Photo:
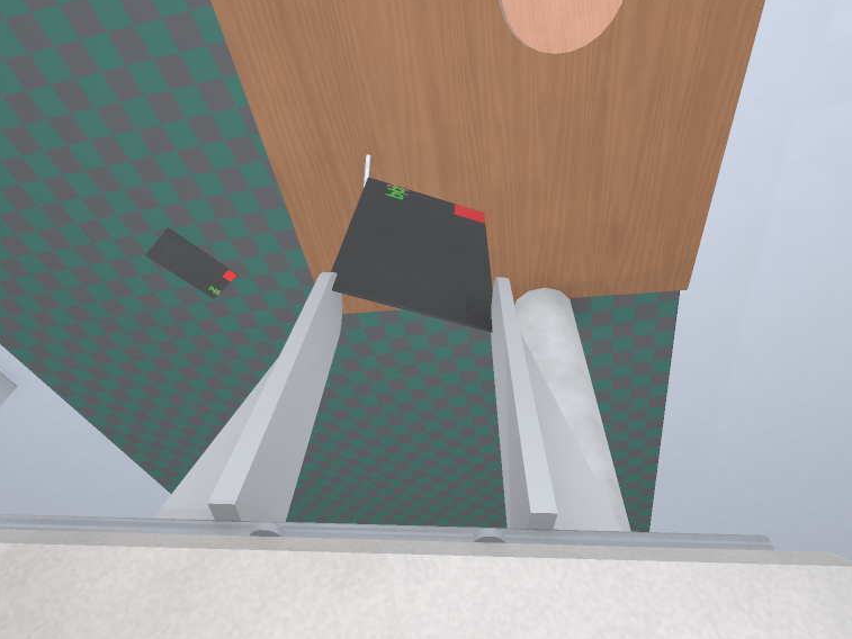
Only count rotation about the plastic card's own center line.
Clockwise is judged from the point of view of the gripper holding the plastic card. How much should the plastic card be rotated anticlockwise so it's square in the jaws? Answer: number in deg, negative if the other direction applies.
16
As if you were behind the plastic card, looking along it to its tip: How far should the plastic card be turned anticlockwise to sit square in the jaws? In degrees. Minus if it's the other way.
16
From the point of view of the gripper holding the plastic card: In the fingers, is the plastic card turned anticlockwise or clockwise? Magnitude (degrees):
clockwise, 16°
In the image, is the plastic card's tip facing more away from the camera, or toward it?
away
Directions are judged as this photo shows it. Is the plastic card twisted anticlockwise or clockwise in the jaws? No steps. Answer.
clockwise
